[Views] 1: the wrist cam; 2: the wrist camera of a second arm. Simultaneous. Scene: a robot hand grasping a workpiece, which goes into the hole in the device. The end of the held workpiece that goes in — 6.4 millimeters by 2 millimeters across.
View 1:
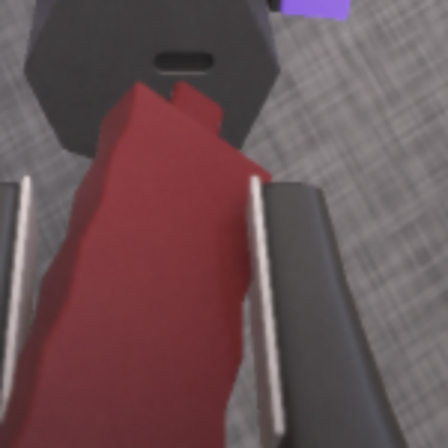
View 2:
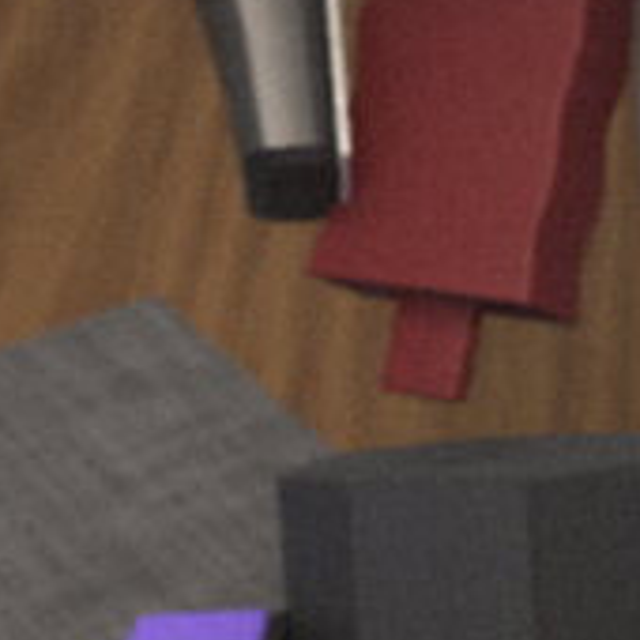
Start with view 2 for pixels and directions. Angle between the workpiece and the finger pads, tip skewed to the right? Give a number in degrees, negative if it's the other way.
-16
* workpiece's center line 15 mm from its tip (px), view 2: (467, 176)
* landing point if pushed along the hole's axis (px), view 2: (426, 460)
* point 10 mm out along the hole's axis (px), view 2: (439, 310)
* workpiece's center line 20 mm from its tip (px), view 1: (151, 272)
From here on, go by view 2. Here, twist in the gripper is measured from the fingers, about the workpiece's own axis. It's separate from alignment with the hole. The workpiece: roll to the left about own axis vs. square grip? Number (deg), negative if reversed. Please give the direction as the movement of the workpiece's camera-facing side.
+31
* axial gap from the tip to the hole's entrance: 0.43 cm
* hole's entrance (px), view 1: (183, 63)
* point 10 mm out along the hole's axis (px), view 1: (188, 127)
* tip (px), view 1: (198, 99)
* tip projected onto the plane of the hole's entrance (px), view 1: (195, 72)
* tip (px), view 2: (422, 396)
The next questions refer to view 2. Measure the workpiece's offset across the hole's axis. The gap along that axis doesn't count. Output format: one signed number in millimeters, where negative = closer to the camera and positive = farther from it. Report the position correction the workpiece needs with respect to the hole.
-1.2
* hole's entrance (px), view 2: (449, 460)
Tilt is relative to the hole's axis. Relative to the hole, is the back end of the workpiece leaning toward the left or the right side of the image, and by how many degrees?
Toward the right side, 15 degrees
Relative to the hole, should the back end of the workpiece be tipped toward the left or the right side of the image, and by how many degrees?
Toward the left side, 15 degrees
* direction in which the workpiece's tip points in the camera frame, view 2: [-0.20, 0.98, -0.06]
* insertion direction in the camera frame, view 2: [0.06, 0.99, 0.11]
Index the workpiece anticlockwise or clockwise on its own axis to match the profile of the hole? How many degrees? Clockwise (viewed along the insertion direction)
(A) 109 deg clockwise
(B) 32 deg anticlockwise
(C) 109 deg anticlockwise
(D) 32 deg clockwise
B
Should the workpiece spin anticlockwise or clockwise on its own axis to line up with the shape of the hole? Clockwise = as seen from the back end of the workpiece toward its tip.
anticlockwise
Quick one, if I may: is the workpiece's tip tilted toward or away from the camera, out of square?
Toward
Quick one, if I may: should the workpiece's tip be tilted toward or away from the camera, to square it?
Away
